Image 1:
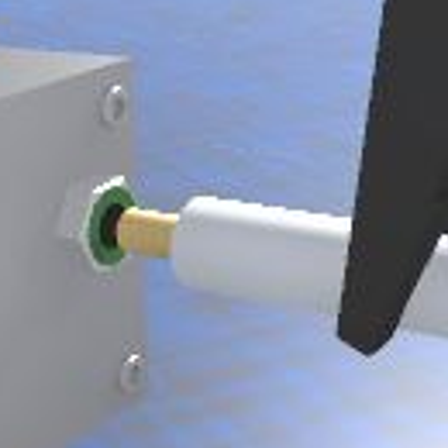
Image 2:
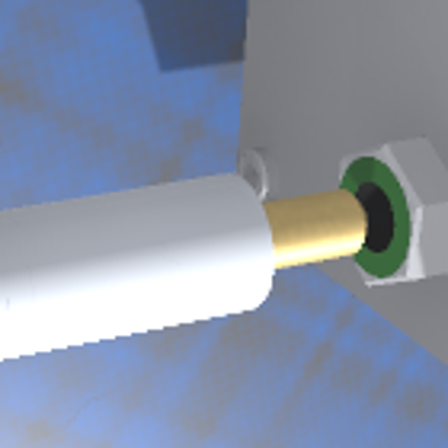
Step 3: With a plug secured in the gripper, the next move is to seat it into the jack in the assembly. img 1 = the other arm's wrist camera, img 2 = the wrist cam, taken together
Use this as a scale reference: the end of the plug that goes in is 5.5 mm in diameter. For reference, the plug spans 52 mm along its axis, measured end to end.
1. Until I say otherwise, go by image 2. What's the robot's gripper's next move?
It's lined up and straight, so guide it straight in.
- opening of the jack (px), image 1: (113, 226)
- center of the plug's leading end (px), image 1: (124, 229)
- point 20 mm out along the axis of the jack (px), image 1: (246, 250)
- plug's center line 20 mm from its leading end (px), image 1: (259, 253)
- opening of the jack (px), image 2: (373, 217)
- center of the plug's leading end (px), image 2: (353, 220)
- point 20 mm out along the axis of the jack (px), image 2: (158, 257)
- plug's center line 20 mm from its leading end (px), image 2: (136, 260)
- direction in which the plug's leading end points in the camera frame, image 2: [0.93, -0.17, 0.32]
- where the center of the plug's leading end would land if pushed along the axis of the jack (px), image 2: (372, 216)
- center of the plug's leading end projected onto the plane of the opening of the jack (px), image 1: (113, 227)
